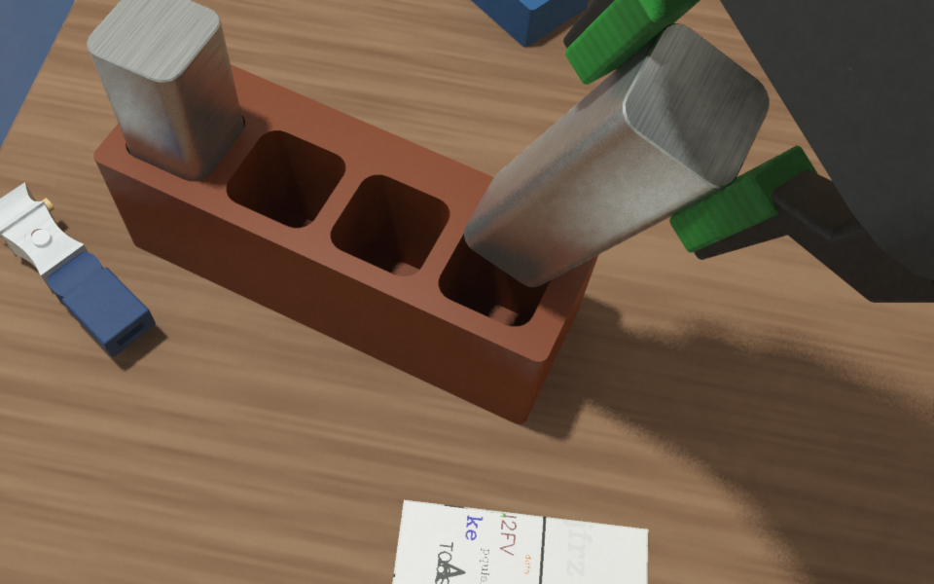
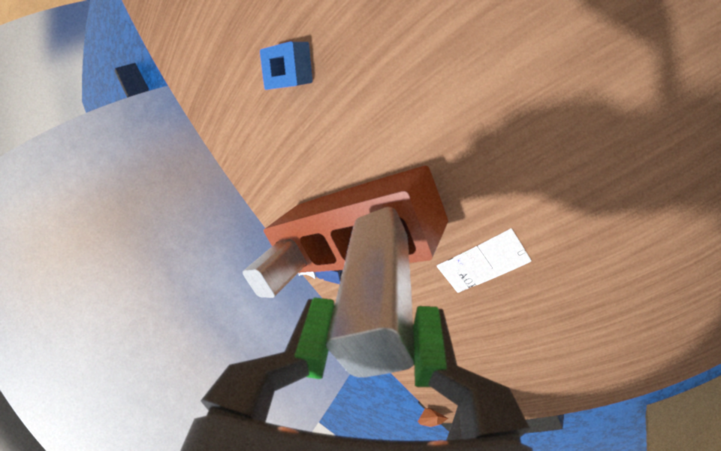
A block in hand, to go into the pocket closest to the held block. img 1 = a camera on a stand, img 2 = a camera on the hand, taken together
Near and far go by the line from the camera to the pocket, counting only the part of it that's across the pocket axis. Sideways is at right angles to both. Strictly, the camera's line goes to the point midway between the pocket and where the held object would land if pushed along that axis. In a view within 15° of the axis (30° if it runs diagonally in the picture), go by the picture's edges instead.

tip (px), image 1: (519, 228)
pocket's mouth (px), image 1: (498, 272)
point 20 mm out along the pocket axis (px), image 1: (506, 233)
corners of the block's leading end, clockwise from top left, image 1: (502, 163), (579, 217), (537, 294), (456, 240)
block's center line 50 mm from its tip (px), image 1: (607, 168)
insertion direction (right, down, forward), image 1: [-0.06, 0.46, 0.88]
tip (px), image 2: (381, 230)
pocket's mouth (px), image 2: (391, 238)
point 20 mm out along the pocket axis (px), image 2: (378, 256)
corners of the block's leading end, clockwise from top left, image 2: (351, 219), (393, 204), (409, 241), (369, 254)
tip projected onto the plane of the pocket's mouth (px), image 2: (386, 223)
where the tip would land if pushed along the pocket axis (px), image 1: (516, 244)
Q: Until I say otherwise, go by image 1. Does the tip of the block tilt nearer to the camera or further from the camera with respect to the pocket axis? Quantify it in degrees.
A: further, 11°
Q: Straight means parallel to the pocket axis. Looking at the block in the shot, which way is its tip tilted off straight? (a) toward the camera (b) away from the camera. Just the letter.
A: b
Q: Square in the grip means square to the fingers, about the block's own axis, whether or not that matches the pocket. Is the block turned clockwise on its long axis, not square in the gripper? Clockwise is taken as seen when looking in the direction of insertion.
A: no
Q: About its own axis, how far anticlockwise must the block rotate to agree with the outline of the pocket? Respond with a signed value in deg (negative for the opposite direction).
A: 1
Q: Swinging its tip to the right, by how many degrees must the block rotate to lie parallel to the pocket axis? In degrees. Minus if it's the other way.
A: 18
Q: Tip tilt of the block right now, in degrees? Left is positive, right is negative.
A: +18°
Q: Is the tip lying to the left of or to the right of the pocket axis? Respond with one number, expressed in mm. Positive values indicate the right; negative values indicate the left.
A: 3.2
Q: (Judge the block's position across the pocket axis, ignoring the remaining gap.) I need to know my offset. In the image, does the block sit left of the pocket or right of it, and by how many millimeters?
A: Right of it, 3.2 mm
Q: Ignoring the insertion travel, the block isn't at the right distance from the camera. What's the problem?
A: It's too far from the camera.
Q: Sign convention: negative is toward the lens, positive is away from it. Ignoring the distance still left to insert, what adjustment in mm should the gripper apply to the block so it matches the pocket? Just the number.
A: -9.7
